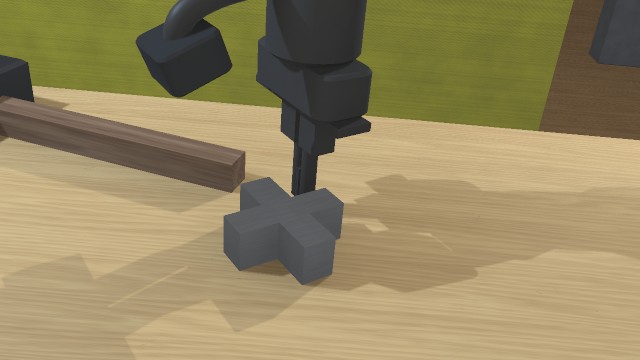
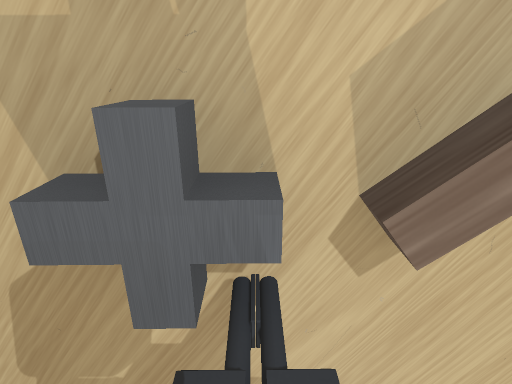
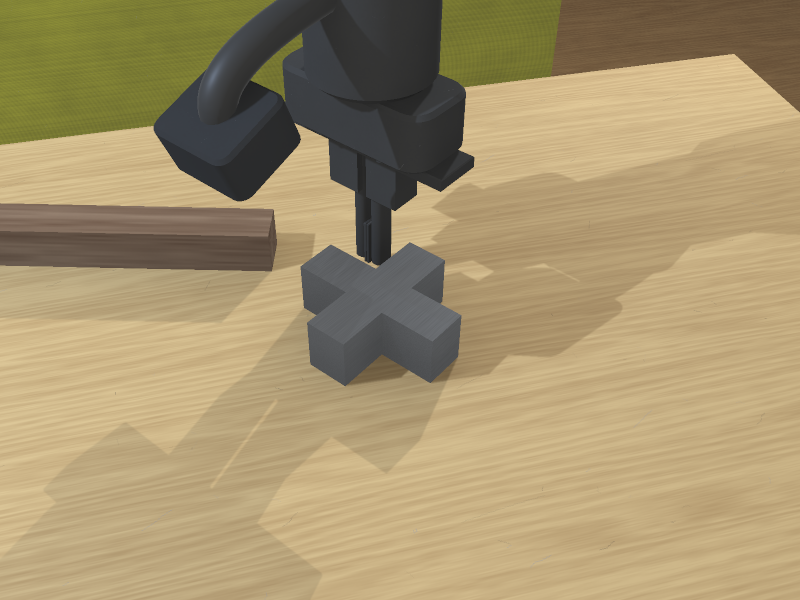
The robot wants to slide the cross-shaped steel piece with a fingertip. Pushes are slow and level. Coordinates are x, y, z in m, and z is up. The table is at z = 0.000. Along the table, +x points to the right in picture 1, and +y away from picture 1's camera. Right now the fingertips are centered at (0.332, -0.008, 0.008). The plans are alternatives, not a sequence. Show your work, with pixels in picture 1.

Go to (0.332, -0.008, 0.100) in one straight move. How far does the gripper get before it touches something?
Path of the gripper's tip: (302, 197) to (312, 66)
Height above the table: 0.008 m to 0.100 m
Nothing is in the way.
Answer: All the way

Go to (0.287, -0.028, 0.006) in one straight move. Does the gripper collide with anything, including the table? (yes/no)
Path of the gripper's tip: (302, 197) to (231, 214)
Height above the table: 0.008 m to 0.006 m
After 0.016 m, a finger hits the cross-shaped steel piece at (272, 204).
Answer: yes

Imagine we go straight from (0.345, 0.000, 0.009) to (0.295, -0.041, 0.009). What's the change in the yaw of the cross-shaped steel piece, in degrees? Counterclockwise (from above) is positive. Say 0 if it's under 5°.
Center of mass: (284, 227)
Path: (323, 192) to (241, 221)
Looking along the push, its line passes 0.024 m right of the center of mass.
Pushing on the right turns it counterclockwise.
Answer: 42

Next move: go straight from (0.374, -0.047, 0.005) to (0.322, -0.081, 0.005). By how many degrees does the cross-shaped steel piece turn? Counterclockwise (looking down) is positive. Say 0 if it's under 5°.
Center of mass: (284, 227)
Path: (369, 240) to (282, 270)
Looking along the push, its line passes 0.027 m left of the center of mass.
Pushing on the left turns it clockwise.
Answer: -41

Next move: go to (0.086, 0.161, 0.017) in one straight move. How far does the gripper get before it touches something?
Path of the gripper's tip: (302, 197) to (26, 70)
Height above the table: 0.008 m to 0.017 m
After 0.045 m, a finger hits the mallet at (241, 154).
Answer: About 0.045 m
